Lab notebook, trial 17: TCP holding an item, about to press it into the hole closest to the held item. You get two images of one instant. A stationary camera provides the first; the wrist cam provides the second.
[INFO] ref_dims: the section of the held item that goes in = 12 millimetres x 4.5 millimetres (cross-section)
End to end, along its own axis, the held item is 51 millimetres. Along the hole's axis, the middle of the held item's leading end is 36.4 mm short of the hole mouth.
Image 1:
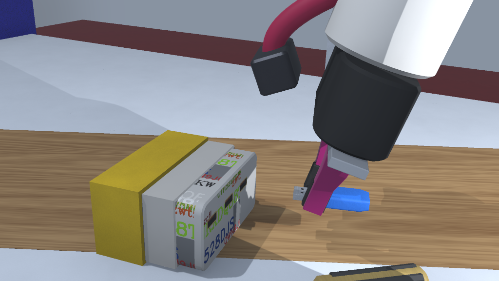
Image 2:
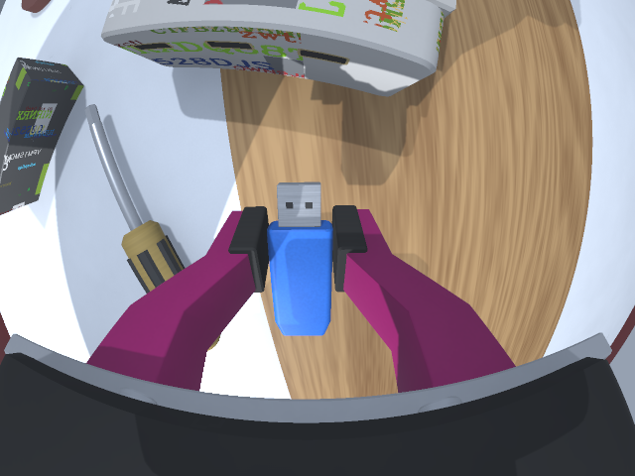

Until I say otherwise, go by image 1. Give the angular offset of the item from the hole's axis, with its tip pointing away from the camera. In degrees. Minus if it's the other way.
-11.1
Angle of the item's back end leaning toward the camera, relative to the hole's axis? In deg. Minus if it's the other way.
-11.1
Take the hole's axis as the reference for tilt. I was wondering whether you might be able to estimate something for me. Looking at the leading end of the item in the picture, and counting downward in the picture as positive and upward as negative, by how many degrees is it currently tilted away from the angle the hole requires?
+4.6°
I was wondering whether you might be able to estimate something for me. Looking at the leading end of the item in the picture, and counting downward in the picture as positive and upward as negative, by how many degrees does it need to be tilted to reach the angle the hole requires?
-4.6°
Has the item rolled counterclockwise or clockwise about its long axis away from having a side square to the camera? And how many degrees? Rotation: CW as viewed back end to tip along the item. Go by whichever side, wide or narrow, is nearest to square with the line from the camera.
27.6° counterclockwise
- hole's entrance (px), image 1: [243, 184]
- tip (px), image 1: [293, 192]
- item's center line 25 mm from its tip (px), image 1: [330, 196]
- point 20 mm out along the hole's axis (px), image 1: [270, 189]
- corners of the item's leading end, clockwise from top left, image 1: [294, 185], [293, 191], [292, 199], [293, 193]
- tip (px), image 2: [299, 183]
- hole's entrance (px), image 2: [323, 56]
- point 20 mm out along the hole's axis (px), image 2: [307, 124]
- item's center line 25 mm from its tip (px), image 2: [301, 265]
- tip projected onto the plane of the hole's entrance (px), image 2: [326, 56]
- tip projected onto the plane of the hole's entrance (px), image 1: [243, 183]
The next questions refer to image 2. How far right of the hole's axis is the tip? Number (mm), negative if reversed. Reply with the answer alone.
+0.8
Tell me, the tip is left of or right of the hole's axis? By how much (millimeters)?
0.8 mm right
